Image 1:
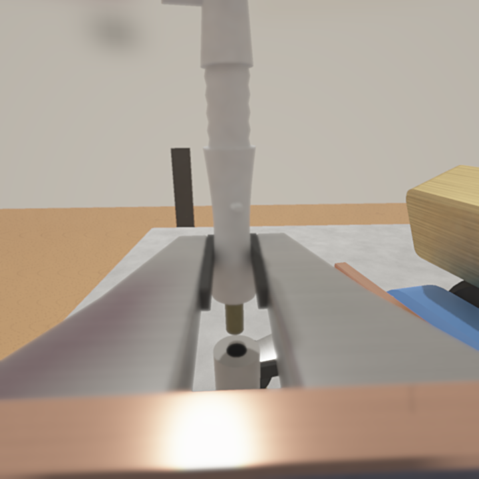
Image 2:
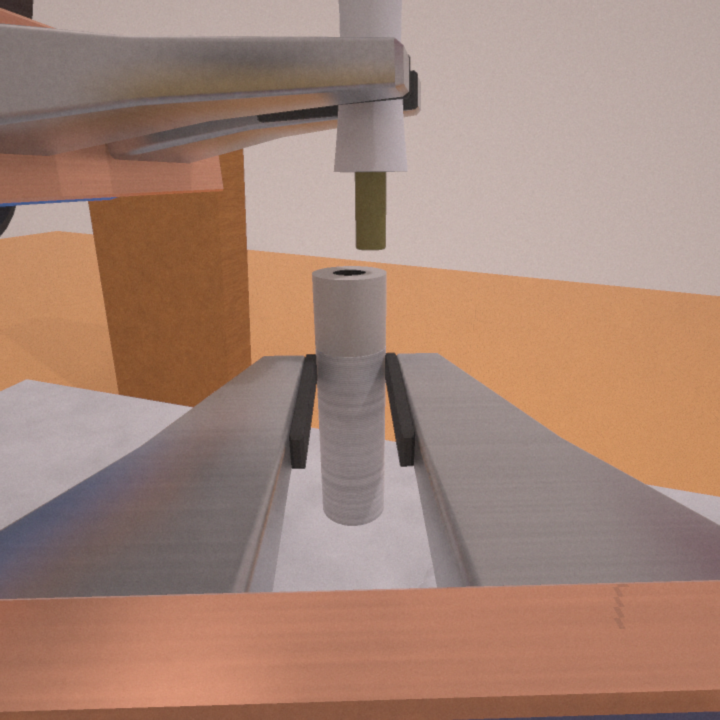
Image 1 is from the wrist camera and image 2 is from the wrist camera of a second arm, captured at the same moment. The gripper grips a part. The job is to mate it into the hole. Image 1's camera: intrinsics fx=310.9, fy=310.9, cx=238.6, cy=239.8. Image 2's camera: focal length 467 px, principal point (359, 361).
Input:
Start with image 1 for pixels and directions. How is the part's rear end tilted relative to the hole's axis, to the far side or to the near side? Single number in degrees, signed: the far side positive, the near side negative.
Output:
0
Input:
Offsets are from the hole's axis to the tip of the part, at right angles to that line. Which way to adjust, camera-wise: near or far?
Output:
Near.
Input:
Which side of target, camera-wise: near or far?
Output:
Far.
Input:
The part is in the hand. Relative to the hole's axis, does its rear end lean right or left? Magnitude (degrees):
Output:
0°
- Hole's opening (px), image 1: (236, 350)
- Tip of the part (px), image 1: (234, 329)
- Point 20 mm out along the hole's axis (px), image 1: (234, 278)
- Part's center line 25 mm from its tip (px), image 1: (232, 236)
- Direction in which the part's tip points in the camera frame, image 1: [0.02, 0.93, 0.37]
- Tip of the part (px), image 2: (370, 248)
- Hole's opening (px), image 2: (349, 272)
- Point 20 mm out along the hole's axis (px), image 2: (346, 128)
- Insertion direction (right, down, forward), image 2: [0.01, 0.93, 0.36]
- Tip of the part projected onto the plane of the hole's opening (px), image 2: (370, 272)
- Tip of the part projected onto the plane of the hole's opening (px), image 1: (235, 341)
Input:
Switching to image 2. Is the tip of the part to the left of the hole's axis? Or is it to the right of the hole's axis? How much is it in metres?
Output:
0.0033 m right
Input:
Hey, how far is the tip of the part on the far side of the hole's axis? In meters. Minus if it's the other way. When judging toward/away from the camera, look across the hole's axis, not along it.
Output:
-0.0004
